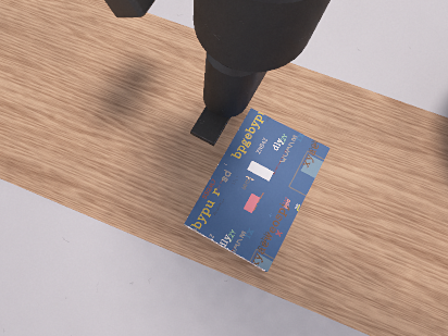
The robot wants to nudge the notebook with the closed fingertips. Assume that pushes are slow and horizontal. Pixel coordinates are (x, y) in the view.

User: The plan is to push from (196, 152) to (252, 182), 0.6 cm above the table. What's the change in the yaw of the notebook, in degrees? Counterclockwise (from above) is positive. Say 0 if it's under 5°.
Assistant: 0
